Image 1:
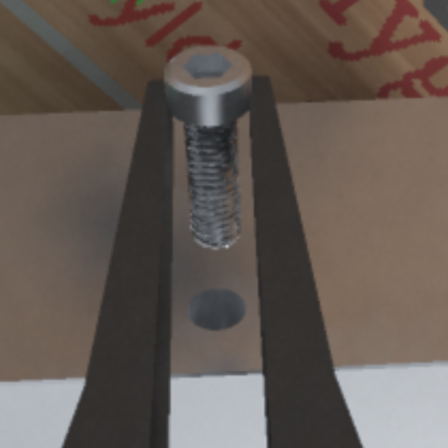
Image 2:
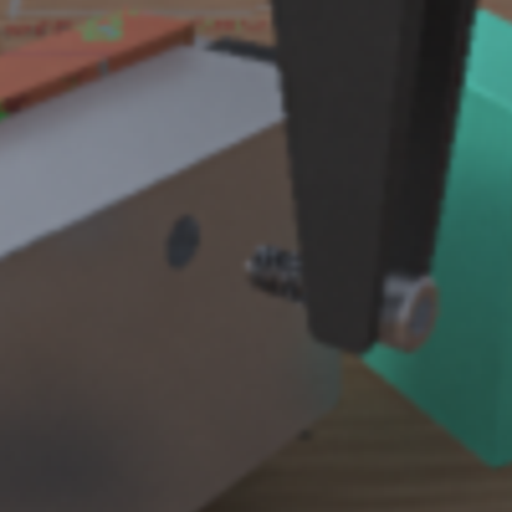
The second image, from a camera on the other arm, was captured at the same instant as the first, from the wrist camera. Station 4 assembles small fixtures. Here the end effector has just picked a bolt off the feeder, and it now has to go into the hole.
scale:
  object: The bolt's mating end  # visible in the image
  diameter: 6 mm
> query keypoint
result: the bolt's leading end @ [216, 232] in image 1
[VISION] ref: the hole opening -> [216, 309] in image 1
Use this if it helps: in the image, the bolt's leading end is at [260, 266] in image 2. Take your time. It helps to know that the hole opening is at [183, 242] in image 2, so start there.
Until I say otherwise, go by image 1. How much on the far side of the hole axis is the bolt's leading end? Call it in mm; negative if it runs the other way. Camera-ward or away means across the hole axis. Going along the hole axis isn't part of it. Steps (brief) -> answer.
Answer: Image 1: leading end at [216, 232], hole at [216, 309]
Image 2: leading end at [260, 266], hole at [183, 242]
Let g be the gap along the axis, d the offset away from image 1's camera, and s the offset to the right in image 1
s ≈ 0.5 mm
In image 1 it looks 8.8 mm out along the axis: 0.72 g + 0.7 d = 8.8
In image 2 it looks 0.0 mm across the axis (down is positive): 0.84 d + 0.53 s = 0.0
Solving: g = 12.5 mm, d = -0.3 mm
Answer: -0.3
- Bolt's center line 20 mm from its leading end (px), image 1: [208, 91]
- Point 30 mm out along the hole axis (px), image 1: [205, 109]
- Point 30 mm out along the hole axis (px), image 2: [381, 304]
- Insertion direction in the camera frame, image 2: [-0.81, -0.19, 0.56]
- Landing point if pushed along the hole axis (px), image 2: [180, 241]
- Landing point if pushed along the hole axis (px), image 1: [221, 310]
